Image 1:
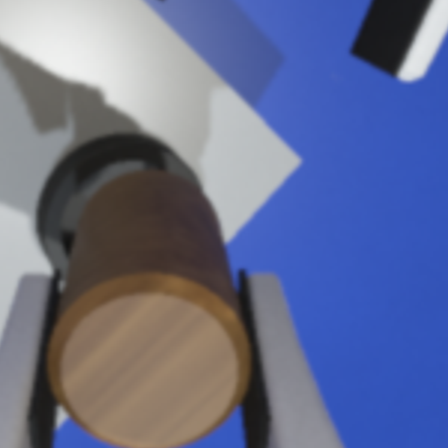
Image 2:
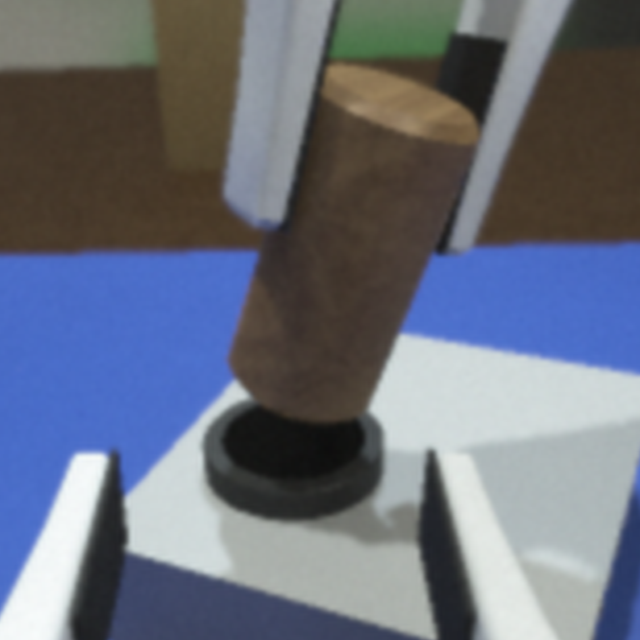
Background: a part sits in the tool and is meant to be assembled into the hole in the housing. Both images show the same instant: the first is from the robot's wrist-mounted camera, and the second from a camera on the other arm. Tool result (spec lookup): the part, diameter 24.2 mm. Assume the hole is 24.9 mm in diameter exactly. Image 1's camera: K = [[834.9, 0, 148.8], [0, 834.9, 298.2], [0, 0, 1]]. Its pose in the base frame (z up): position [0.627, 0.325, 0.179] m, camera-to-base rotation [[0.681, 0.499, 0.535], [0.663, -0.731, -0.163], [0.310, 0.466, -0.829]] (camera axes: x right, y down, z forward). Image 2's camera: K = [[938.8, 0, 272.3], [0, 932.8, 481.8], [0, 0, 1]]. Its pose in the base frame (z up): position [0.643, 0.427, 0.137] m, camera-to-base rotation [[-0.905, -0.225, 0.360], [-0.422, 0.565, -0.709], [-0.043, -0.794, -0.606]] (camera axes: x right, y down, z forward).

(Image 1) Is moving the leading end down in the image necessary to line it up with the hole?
Yes
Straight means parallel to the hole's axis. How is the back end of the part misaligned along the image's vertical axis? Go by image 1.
Tilted up
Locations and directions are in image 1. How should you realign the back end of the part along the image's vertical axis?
Tilt it down
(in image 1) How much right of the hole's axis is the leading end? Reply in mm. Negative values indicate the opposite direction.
0.2
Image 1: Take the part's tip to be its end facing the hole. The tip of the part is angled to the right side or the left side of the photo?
It is angled to the right side.
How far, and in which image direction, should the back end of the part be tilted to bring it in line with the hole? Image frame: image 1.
18.0° to the right
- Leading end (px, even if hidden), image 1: (149, 236)
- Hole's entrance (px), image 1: (127, 226)
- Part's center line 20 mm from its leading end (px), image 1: (149, 283)
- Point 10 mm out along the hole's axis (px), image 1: (144, 249)
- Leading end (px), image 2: (297, 385)
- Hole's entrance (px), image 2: (293, 436)
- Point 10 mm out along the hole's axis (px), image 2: (291, 387)
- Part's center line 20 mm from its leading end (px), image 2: (336, 274)
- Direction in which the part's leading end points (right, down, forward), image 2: [-0.28, 0.78, 0.57]
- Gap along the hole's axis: 12.3 mm
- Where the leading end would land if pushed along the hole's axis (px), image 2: (299, 447)
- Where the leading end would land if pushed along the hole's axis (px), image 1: (128, 209)
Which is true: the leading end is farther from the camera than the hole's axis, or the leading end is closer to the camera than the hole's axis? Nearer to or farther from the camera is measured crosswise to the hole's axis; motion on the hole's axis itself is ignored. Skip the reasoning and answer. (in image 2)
Closer
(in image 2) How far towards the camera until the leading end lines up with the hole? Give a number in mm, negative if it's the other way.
-3.3
